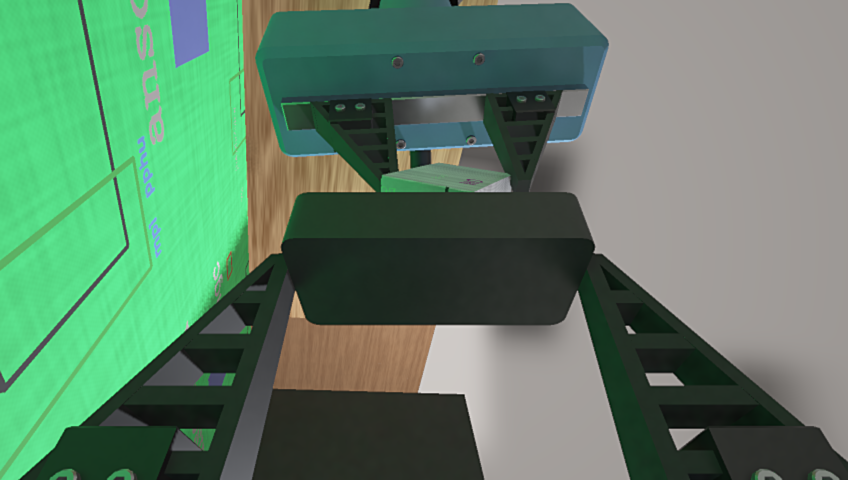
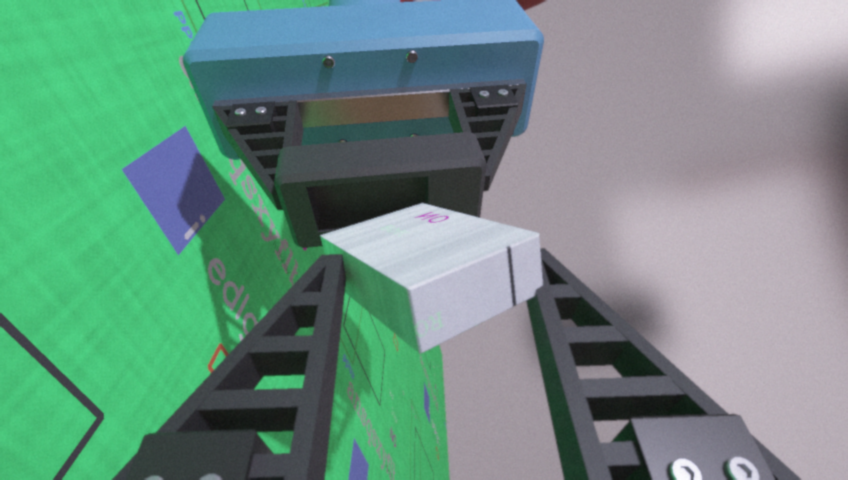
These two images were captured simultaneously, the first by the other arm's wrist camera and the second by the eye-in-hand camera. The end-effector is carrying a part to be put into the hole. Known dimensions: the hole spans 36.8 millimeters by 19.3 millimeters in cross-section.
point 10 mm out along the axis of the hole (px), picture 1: (417, 216)
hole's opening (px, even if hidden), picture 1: (417, 242)
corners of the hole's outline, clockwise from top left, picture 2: (305, 187), (428, 176), (428, 221), (318, 232)
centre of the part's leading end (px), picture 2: (378, 240)
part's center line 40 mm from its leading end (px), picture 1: (468, 186)
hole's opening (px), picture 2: (371, 205)
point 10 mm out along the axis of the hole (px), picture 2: (372, 227)

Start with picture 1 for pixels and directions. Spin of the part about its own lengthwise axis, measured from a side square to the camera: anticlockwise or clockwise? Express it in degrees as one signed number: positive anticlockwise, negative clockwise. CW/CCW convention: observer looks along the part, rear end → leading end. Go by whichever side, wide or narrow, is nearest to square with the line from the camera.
+30.1
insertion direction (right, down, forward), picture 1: [0.00, 0.72, -0.69]
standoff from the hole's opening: 21.6 mm
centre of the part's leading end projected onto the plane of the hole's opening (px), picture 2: (374, 190)

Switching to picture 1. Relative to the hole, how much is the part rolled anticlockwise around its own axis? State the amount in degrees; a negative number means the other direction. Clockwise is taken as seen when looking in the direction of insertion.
-1.3

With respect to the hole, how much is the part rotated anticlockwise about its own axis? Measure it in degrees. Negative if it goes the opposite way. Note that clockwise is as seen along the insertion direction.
-1.3

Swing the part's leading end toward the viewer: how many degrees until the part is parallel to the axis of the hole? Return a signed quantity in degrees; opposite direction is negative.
-30.2

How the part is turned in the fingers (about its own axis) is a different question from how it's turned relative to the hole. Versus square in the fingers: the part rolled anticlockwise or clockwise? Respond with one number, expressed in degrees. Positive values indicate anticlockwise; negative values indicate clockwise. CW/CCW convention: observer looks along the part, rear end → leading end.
+8.9

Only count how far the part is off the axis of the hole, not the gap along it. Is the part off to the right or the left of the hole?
It's off to the right.
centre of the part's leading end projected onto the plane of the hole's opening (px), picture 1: (423, 258)
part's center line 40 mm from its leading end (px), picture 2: (467, 283)
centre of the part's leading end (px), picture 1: (423, 204)

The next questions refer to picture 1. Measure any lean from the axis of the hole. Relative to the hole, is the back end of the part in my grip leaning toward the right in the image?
Yes

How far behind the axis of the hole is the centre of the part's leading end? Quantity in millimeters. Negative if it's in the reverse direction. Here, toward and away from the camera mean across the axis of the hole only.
+6.0
